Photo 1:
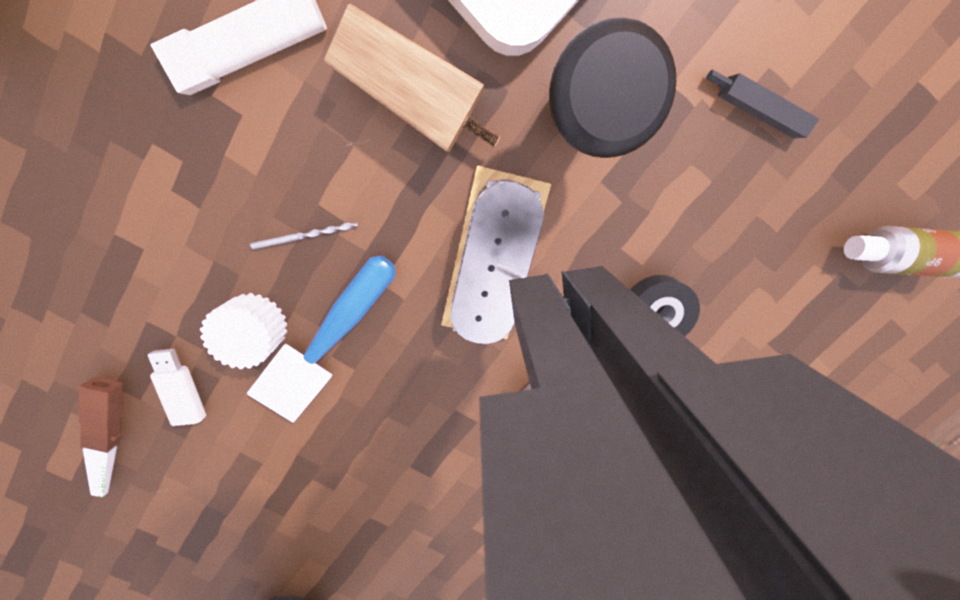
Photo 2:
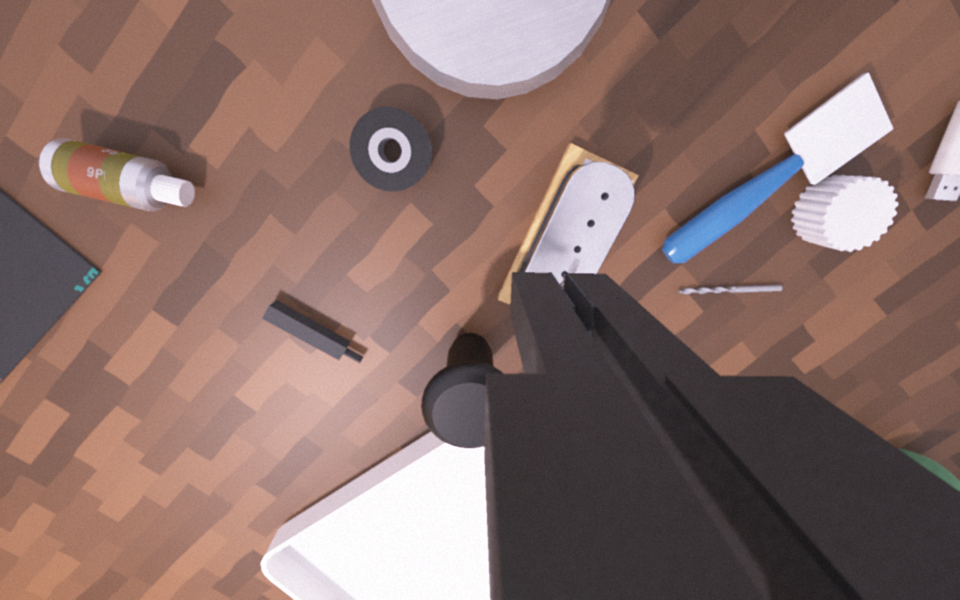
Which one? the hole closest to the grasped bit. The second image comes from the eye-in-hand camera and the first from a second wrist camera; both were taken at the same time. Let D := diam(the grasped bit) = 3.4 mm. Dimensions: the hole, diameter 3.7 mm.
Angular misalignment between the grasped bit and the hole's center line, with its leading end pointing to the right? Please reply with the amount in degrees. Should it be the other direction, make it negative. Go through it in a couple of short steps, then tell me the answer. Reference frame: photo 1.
Leading end at (498, 267)
50 mm back along its center line: (558, 297)
If it were straight, that would be at (507, 307)
The difference has a component of 52.8 px to the right
At about 3.05 px/mm, that's 52.8 / 3.05 = 17.3 mm
Its rear end leans asin(17.3 / 50) = 20° that way, so its leading end points to the left
Answer: -20
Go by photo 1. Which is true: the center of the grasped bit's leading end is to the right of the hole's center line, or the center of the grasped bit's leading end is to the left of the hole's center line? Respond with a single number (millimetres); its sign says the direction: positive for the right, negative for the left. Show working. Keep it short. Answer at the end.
Leading end at (498, 267), hole at (491, 268)
Gap along the axis ≈ 11.4 mm
Pushed straight in, it lands at (496, 261)
Its miss has a component of 6.7 px to the right
Scale that way ≈ 2.13 px/mm
Offset = 6.7 / 2.13 = 3.1 mm
Answer: 3.1
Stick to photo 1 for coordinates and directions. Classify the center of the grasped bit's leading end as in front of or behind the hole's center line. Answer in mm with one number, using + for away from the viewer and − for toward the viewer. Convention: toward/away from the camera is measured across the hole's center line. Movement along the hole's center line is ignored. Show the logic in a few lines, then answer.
Photo 1: leading end at (498, 267), hole at (491, 268)
Photo 2: leading end at (576, 261), hole at (577, 249)
Let g be the gap along the axis, d the offset away from photo 1's camera, and s the offset to the right in photo 1
s ≈ 3.1 mm
In photo 1 it looks 0.2 mm out along the axis: 0.27 g + 0.96 d - 0.03 s = 0.2
In photo 2 it looks 3.4 mm out along the axis: 0.33 g - 0.64 d - 0.69 s = 3.4
Solving: g = 11.2 mm, d = -2.9 mm
Answer: -2.9
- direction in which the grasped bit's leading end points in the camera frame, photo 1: [-0.36, -0.27, 0.89]
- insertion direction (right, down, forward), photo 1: [-0.02, -0.34, 0.94]
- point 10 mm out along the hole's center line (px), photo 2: (583, 254)
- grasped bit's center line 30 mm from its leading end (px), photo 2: (567, 279)
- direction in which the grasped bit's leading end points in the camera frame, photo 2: [0.33, -0.31, 0.89]
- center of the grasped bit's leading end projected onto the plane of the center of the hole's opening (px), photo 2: (570, 255)
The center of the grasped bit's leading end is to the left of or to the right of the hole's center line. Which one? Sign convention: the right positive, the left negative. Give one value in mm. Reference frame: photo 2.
-3.0
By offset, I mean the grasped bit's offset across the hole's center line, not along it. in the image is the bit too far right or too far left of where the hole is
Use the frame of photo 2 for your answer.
too far left
